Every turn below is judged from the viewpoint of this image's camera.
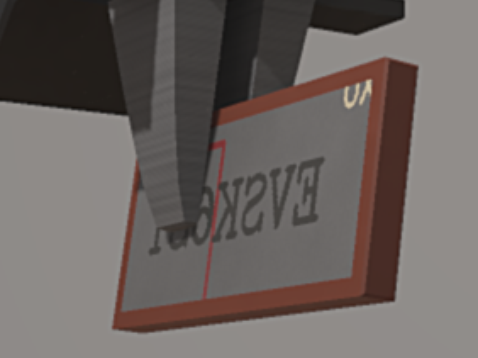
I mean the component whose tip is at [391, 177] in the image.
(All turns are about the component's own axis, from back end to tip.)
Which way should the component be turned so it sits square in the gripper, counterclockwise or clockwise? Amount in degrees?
5° counterclockwise
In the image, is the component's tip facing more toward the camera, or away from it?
Toward
